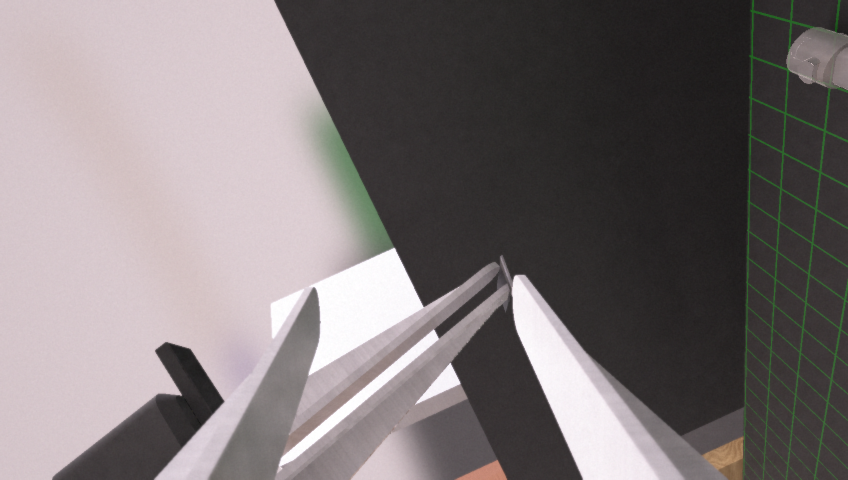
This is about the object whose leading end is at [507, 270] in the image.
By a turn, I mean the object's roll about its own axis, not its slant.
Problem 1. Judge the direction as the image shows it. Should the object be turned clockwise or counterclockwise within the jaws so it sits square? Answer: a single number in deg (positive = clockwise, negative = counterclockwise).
-22
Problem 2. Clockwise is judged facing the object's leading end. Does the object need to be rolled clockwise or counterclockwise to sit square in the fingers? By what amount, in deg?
Counterclockwise, 22 degrees
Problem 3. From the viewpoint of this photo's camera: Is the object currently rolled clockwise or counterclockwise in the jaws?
Clockwise
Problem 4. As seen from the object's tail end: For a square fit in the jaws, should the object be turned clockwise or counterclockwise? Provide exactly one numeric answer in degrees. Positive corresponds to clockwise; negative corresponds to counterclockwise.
22
